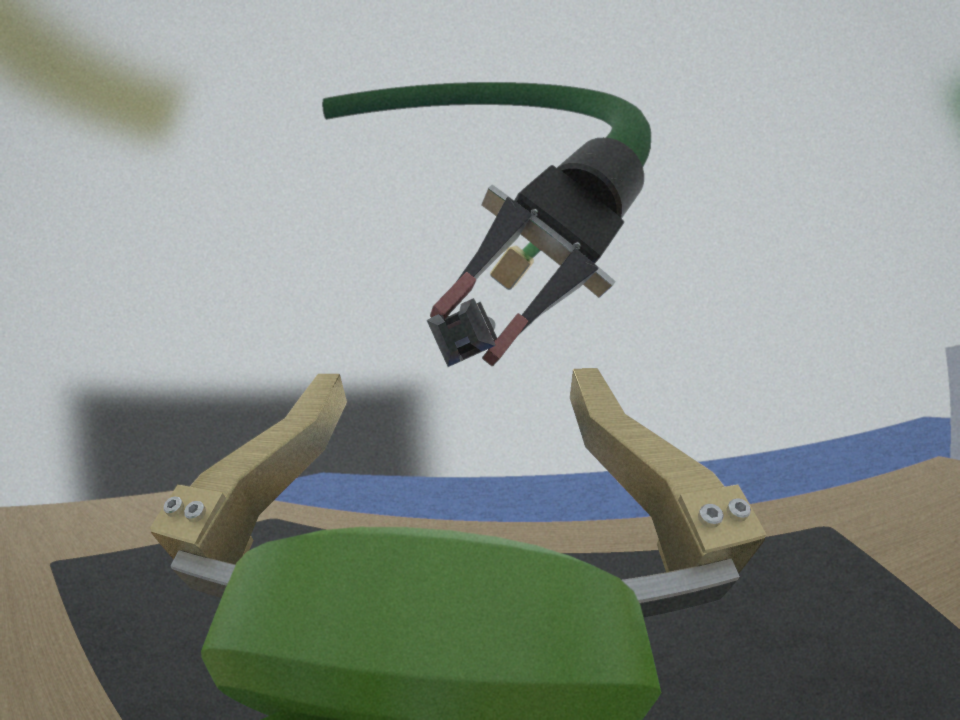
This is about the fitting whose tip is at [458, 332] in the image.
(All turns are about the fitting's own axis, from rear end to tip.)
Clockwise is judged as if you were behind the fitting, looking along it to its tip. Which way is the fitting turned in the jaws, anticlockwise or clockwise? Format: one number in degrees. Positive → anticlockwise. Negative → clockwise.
26.7
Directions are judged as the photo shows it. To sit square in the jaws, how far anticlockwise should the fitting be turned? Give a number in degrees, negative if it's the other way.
26.7
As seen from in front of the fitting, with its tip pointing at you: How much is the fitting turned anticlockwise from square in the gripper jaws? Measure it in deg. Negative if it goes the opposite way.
-26.7
